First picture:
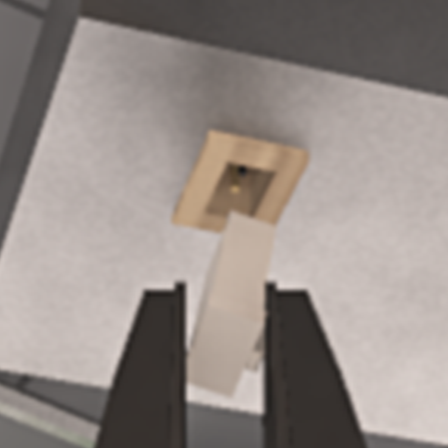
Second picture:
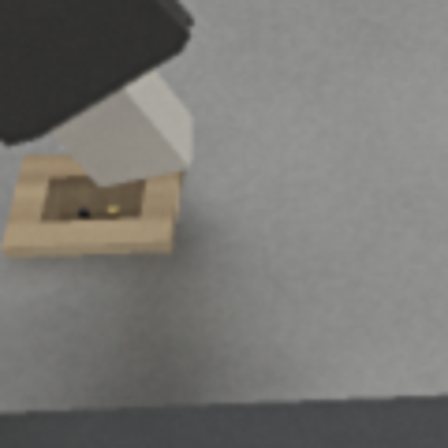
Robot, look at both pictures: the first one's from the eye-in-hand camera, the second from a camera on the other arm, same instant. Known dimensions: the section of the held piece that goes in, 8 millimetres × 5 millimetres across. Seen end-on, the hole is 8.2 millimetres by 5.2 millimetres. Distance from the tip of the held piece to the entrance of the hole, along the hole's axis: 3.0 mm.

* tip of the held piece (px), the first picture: (241, 247)
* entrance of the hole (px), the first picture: (239, 192)
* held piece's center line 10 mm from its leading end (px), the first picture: (230, 302)
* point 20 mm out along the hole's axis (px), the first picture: (243, 351)
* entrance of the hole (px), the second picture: (94, 197)
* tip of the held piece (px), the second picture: (148, 154)
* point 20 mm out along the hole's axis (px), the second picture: (42, 15)
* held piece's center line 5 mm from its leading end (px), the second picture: (121, 123)
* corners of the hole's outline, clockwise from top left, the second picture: (49, 177), (148, 173), (140, 218), (39, 222)
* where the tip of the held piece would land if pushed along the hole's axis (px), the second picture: (155, 180)
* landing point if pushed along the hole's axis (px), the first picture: (241, 224)
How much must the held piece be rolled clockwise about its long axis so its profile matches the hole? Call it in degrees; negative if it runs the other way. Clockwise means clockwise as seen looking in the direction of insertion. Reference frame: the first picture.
0
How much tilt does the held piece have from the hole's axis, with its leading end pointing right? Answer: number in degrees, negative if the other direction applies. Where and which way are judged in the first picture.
+7
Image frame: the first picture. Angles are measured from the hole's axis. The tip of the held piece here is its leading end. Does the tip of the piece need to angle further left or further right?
Further left
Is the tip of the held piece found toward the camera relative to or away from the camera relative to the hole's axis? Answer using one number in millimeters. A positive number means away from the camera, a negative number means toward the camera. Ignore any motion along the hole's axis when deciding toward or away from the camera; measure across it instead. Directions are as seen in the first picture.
+5.1
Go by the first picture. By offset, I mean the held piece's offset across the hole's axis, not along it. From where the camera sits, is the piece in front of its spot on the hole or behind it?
behind
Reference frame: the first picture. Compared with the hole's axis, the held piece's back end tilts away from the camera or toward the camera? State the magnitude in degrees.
18° toward
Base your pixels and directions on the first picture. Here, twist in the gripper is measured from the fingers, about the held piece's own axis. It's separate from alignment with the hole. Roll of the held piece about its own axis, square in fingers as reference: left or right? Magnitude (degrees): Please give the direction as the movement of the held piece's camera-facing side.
18° right
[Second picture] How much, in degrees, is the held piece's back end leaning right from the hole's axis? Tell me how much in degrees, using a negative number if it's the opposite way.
-17
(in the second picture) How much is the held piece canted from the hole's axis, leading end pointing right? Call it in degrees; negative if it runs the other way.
+17
